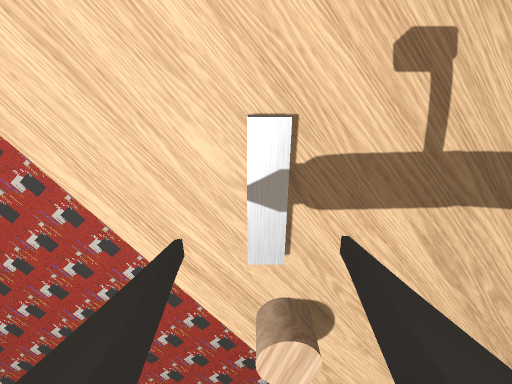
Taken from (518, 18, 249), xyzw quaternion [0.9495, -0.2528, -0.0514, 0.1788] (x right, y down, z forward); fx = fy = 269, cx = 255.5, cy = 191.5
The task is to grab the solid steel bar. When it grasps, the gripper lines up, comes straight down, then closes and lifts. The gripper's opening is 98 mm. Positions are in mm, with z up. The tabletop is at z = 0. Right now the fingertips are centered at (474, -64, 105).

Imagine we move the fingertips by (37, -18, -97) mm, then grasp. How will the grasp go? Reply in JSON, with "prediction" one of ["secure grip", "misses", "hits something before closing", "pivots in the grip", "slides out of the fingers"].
{"prediction": "hits something before closing"}

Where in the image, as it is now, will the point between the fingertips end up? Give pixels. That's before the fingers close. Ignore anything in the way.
(303, 187)

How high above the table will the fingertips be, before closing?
8 mm

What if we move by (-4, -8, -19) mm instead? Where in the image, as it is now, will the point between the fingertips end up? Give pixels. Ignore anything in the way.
(262, 241)

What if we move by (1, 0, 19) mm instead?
(263, 263)
